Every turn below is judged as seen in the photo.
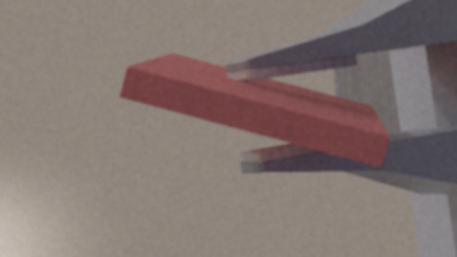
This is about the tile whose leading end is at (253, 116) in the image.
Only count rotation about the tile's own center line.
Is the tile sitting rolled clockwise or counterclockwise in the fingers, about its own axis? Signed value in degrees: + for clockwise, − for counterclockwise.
23
